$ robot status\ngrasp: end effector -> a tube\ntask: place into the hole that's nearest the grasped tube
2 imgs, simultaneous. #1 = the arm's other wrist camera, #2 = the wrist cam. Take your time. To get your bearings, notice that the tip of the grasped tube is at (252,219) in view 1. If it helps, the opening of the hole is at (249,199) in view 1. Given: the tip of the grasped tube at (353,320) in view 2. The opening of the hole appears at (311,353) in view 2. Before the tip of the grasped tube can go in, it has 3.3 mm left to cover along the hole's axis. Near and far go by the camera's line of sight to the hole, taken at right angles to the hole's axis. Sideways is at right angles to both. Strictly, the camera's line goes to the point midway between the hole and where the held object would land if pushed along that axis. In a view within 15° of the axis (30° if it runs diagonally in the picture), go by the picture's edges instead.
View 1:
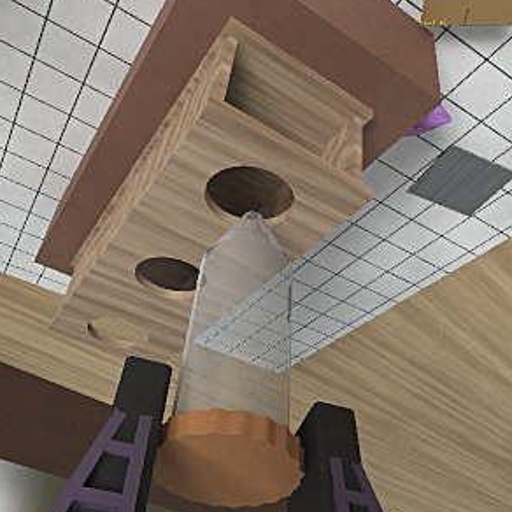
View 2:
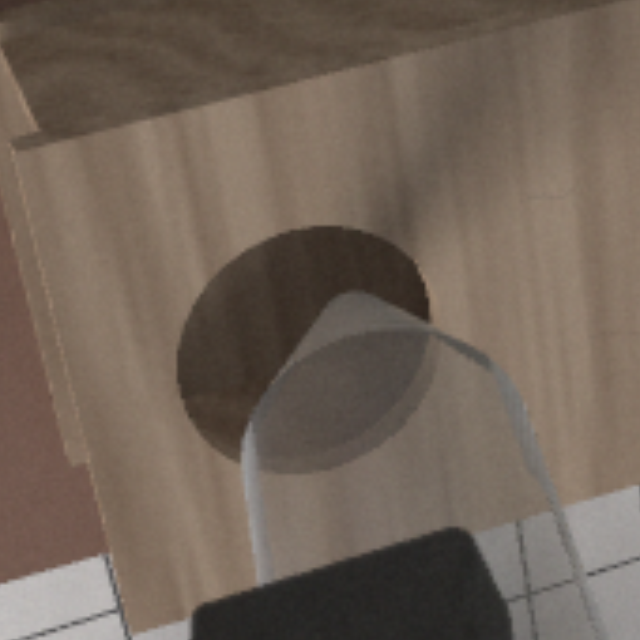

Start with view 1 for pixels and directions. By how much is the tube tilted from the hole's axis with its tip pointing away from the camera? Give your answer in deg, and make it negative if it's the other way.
11
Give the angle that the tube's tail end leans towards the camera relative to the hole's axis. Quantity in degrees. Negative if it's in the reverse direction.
11
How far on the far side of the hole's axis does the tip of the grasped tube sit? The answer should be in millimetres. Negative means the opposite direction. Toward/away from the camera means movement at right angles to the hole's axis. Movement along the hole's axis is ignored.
5.7
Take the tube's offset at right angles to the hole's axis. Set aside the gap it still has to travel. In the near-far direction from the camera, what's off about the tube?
It's too far from the camera.
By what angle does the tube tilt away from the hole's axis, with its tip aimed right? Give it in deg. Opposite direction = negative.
-1
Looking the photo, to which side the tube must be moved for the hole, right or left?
Left
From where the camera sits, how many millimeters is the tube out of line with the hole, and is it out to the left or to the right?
2.0 mm, to the right
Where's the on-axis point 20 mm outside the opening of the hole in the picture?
(241,249)
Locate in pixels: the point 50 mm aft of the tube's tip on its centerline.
(239,342)
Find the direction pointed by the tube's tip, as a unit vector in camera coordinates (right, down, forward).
[0.05, -0.70, 0.71]
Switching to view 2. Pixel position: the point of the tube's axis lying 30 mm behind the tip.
(395,489)
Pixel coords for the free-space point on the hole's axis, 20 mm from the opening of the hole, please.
(368,444)
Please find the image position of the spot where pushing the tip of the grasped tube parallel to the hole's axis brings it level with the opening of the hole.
(344,306)
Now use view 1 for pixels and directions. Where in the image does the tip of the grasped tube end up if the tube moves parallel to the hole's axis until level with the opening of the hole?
(253,212)
